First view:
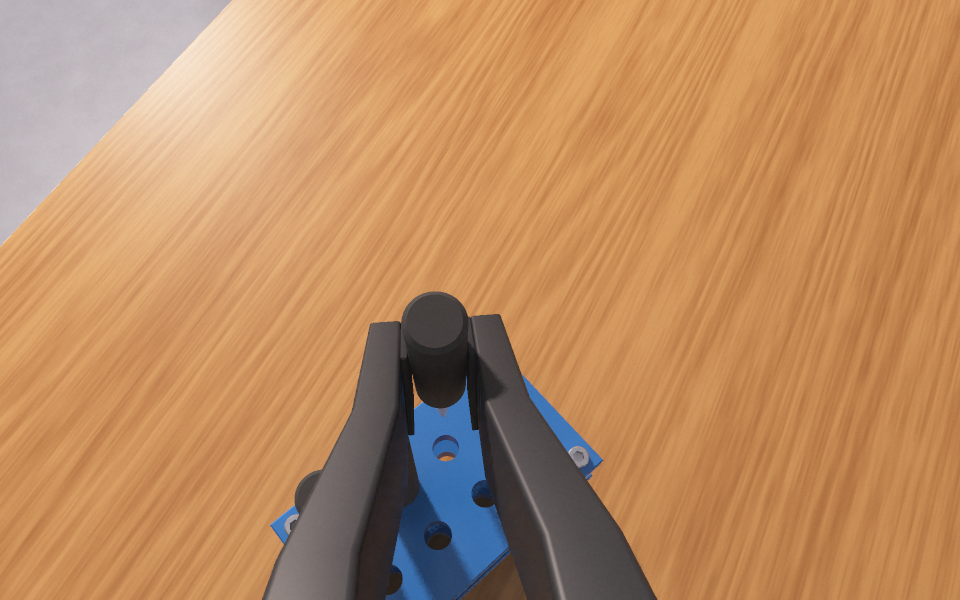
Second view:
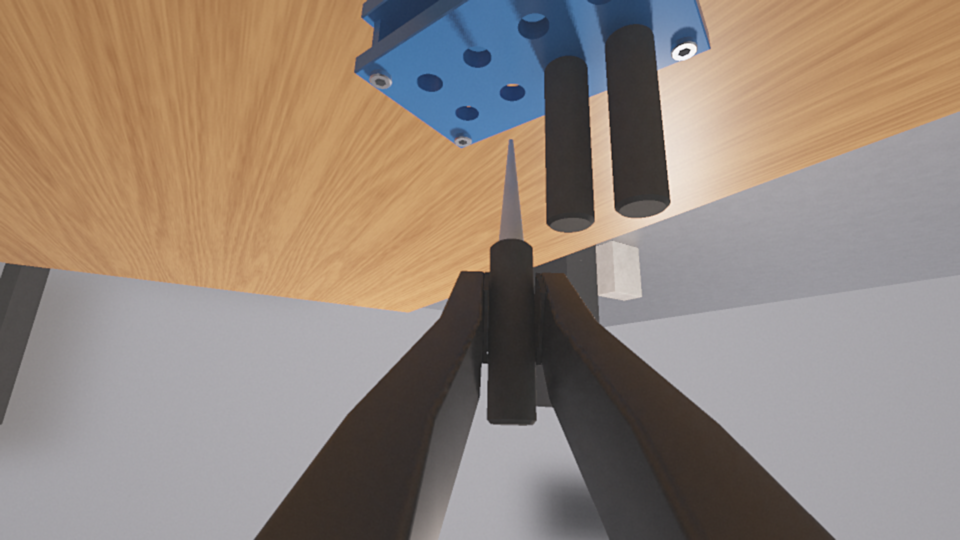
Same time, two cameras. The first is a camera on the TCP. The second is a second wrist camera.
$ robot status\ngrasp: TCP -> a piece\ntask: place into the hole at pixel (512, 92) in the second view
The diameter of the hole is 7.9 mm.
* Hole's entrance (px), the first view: [445, 448]
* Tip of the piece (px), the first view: [443, 414]
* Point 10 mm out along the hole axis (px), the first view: [445, 438]
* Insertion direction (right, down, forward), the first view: [-0.02, 0.44, 0.90]
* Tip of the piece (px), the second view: [511, 140]
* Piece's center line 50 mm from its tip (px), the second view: [511, 293]
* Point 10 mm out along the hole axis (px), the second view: [512, 121]
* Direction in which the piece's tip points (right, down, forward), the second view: [0.02, -0.93, 0.37]
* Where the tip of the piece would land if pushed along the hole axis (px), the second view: [511, 106]
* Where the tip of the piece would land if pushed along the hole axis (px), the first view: [444, 427]
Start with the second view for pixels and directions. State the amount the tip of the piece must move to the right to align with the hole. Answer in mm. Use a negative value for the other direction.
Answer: 0.3
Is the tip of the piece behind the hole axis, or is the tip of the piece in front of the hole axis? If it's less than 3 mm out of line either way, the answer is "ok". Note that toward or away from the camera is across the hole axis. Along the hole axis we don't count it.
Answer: Behind
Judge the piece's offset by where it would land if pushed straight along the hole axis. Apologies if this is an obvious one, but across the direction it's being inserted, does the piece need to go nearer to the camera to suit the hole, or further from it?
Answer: nearer
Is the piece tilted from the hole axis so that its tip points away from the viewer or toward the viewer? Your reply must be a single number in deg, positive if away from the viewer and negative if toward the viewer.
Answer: 6
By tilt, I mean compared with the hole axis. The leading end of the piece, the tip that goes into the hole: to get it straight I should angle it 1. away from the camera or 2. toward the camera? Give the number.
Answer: 2
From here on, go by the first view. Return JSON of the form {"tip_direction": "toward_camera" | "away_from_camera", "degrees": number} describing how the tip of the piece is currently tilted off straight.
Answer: {"tip_direction": "away_from_camera", "degrees": 6}
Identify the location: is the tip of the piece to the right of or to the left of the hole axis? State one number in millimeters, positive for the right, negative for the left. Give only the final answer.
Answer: 0.0
